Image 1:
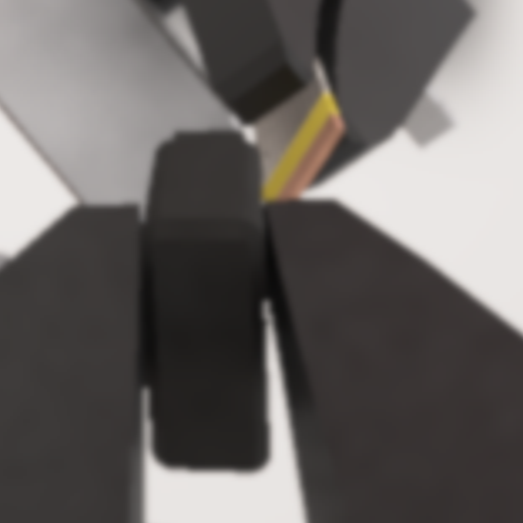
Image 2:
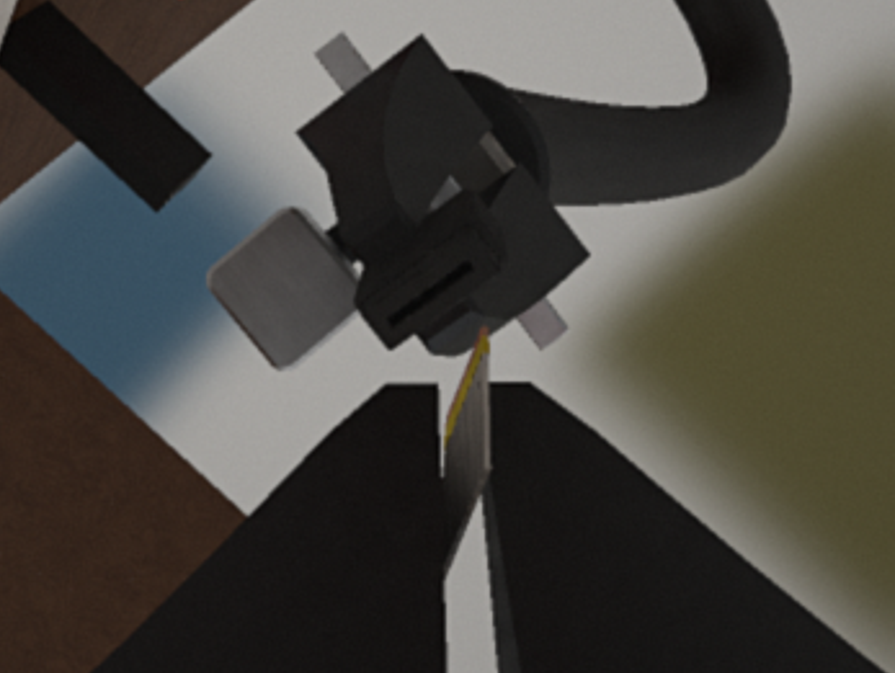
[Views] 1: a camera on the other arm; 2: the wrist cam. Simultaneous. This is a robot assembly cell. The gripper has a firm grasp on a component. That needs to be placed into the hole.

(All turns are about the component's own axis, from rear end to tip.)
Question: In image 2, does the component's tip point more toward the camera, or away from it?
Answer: away
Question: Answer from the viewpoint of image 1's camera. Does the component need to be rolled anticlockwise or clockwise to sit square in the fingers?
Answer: clockwise
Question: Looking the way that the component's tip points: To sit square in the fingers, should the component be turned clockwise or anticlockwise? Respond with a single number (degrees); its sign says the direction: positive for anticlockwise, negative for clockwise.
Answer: 22
